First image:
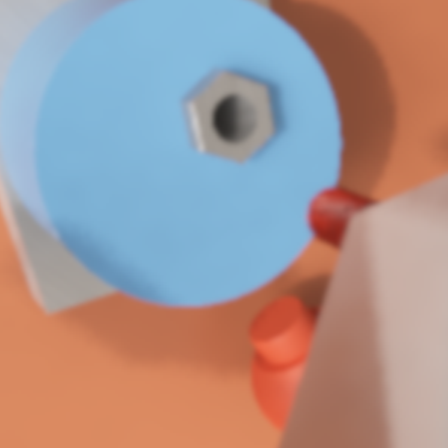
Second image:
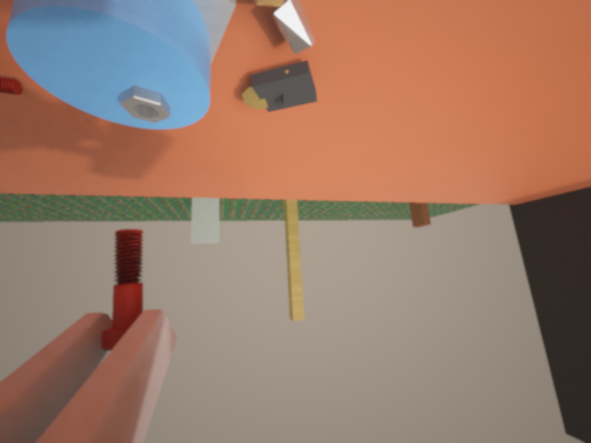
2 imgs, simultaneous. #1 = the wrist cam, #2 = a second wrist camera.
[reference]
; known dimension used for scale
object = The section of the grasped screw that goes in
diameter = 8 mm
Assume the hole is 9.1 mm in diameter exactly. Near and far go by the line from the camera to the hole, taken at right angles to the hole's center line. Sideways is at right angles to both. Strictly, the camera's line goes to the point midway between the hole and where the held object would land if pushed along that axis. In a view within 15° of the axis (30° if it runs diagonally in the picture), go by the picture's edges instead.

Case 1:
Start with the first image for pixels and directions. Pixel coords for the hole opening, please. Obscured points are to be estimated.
x=235, y=119
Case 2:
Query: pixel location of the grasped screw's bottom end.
x=331, y=214
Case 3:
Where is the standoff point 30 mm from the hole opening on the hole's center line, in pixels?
x=316, y=149
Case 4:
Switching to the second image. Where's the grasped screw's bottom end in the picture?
x=129, y=231
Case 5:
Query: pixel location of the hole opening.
x=145, y=111
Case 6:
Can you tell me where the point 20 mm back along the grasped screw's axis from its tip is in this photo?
x=128, y=294
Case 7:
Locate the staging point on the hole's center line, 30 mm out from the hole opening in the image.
x=140, y=180
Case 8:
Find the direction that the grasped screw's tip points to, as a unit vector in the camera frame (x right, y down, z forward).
[-0.14, -0.97, 0.22]
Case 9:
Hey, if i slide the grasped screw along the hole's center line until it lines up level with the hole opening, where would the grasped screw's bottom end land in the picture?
x=140, y=94
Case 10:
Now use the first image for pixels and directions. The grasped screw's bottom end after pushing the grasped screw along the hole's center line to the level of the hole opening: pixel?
x=184, y=145
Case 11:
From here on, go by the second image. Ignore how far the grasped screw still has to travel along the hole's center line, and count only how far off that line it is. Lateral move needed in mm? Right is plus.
2.2 mm
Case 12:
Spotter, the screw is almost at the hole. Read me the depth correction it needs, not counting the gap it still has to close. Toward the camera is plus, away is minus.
-10.5 mm
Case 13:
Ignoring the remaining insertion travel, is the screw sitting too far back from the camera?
No.
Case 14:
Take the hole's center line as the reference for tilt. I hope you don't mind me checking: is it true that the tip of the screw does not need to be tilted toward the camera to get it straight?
No
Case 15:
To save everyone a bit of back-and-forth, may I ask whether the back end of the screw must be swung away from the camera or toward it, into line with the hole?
Away
